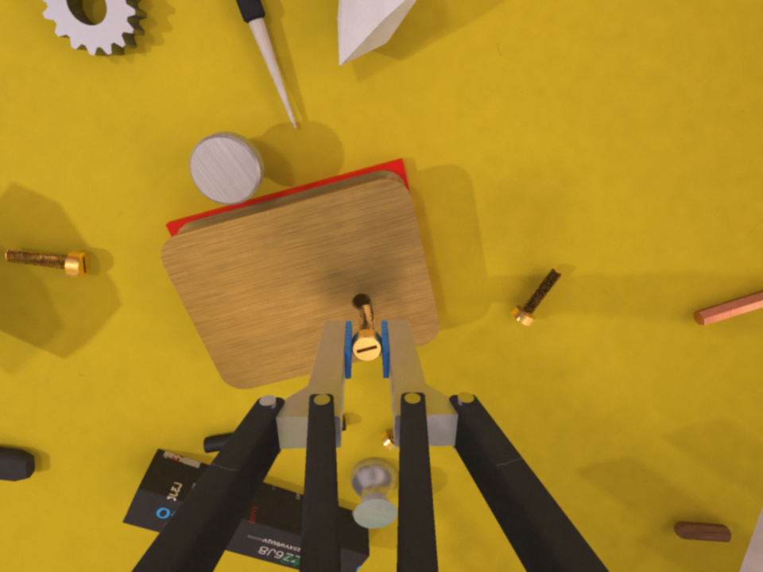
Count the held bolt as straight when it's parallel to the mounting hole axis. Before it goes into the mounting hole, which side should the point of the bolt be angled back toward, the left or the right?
It should be angled back toward the left.
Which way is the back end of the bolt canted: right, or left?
It's canted left.
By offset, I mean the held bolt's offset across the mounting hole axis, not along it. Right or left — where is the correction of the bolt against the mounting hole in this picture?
Left
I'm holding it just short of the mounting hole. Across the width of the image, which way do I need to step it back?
To the left.
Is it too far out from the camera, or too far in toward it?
Too far out from the camera, 3 mm.
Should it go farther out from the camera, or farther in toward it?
Farther in toward the camera, 3 mm.
